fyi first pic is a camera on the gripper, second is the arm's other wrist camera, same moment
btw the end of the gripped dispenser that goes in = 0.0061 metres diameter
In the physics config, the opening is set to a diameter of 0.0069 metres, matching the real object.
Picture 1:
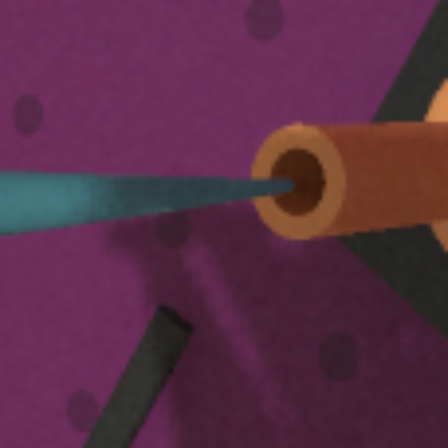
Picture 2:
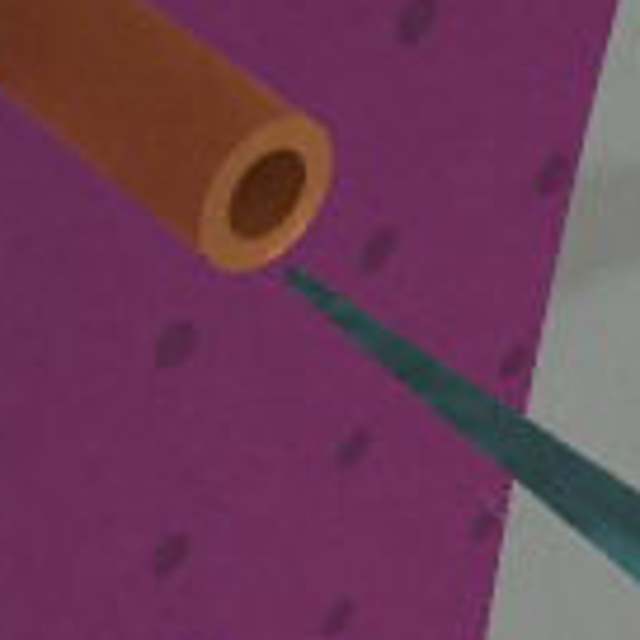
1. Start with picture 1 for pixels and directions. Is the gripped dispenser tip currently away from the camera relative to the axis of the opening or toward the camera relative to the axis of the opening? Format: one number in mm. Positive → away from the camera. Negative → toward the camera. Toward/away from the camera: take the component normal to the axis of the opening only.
-3
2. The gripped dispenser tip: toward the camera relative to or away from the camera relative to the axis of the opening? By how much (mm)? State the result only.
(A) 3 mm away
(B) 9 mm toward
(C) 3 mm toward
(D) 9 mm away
C
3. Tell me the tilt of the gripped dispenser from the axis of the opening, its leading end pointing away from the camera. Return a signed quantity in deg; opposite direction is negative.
0
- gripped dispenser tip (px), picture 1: (289, 185)
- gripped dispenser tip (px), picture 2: (291, 273)
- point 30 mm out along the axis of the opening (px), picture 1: (109, 193)
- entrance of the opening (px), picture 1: (297, 182)
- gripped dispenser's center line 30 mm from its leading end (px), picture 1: (89, 198)
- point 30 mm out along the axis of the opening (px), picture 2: (576, 424)
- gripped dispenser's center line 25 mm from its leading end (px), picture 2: (557, 474)
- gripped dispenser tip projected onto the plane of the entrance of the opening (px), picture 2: (232, 227)
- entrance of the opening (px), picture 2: (267, 194)
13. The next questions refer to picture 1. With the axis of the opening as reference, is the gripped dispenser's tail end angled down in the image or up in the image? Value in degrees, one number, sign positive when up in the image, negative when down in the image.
0
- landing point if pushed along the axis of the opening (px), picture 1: (323, 183)
